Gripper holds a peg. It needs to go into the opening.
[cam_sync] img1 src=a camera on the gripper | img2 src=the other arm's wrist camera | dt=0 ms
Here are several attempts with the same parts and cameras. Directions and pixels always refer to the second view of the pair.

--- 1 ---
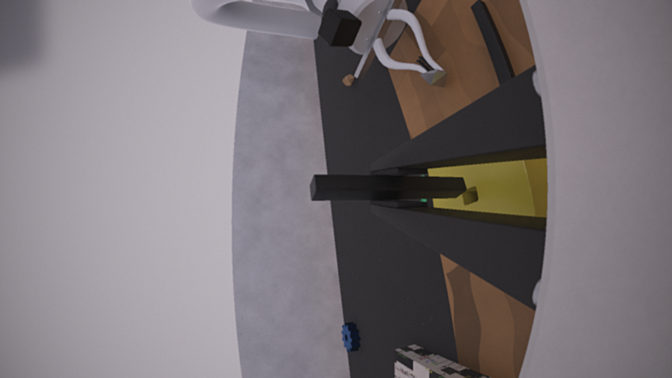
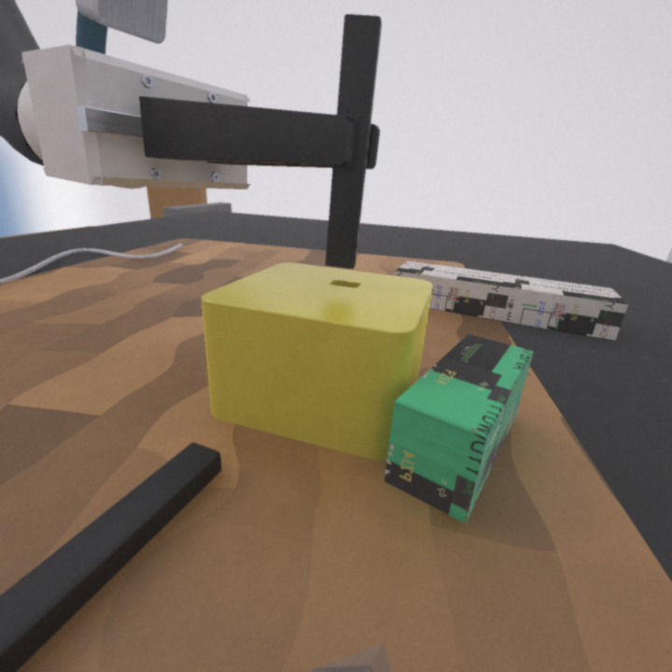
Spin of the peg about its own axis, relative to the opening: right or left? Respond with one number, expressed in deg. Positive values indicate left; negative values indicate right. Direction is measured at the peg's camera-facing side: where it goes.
-9
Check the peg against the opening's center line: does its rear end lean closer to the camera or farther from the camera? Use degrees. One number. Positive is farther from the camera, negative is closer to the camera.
-1

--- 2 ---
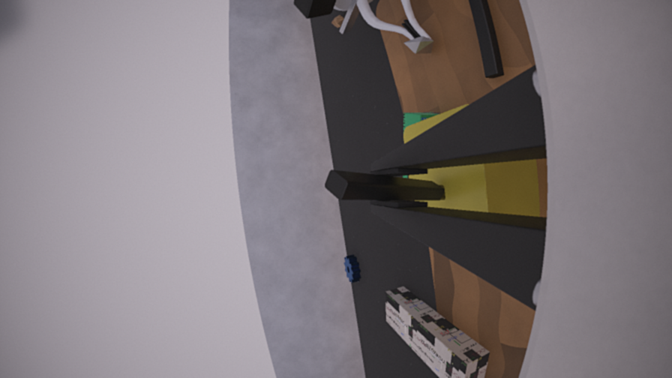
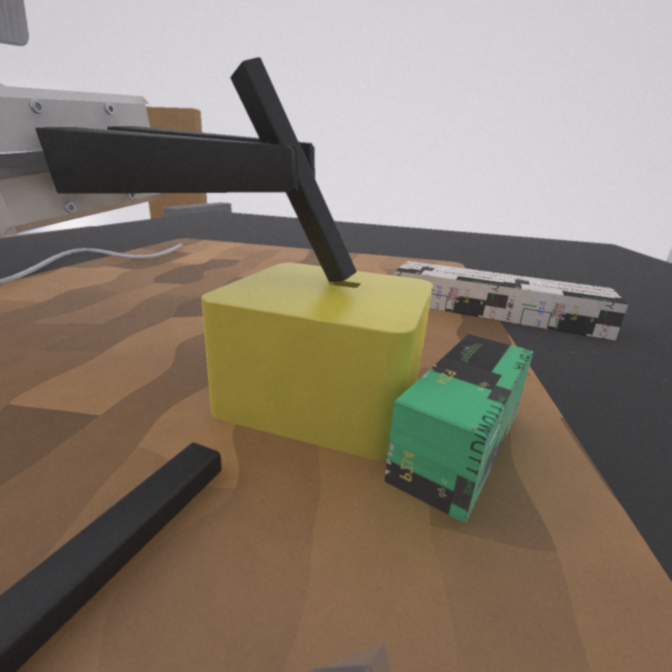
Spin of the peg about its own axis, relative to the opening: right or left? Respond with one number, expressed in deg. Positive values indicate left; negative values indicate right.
+30
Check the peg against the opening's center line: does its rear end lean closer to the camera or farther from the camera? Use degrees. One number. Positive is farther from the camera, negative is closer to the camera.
-2
